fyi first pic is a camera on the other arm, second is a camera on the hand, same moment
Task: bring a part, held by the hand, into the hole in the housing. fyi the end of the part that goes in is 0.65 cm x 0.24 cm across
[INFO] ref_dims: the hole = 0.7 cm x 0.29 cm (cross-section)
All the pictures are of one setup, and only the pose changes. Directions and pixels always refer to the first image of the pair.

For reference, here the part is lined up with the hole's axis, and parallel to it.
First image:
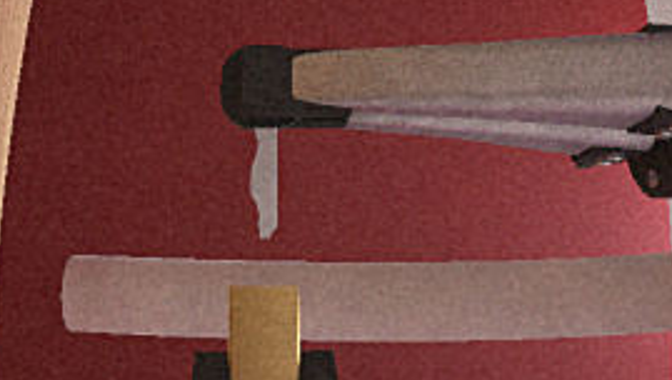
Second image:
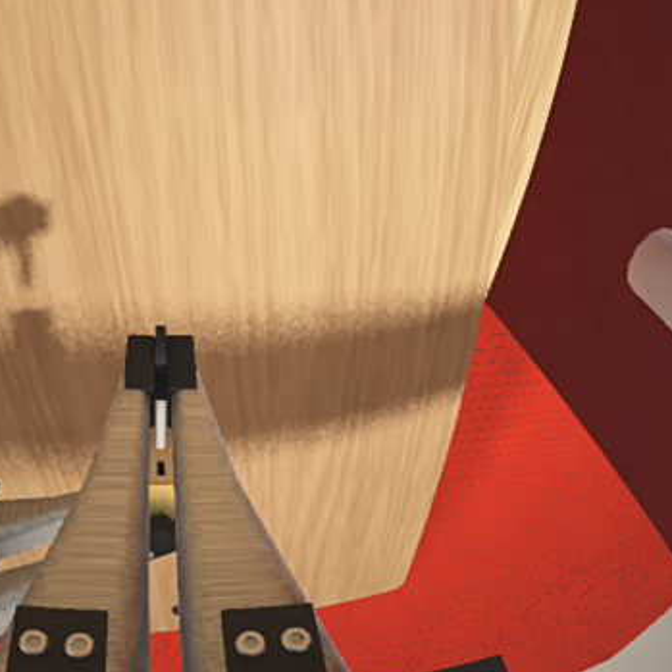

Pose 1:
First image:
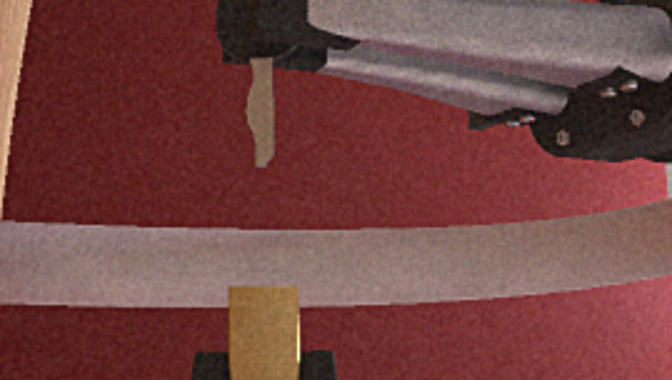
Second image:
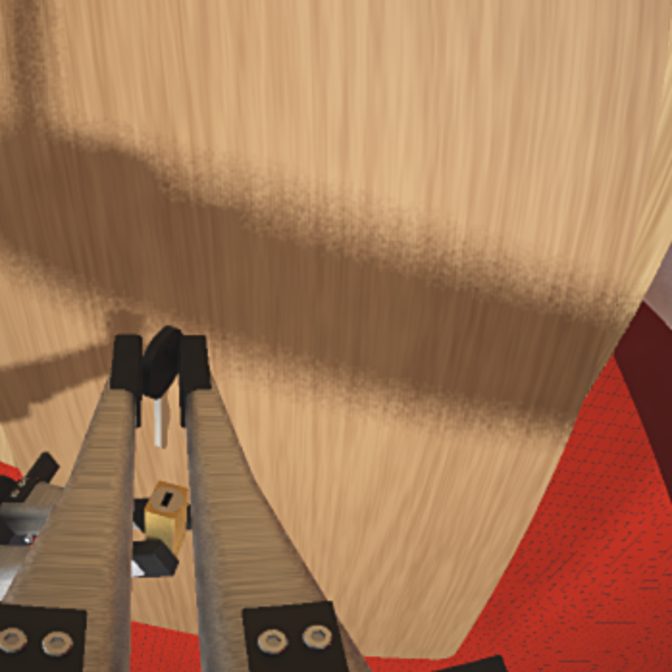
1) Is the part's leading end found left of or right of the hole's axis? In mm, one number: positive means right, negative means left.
-0.7

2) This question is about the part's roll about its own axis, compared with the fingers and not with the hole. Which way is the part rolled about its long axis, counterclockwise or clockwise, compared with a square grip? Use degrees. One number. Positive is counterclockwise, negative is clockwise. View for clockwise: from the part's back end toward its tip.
-29
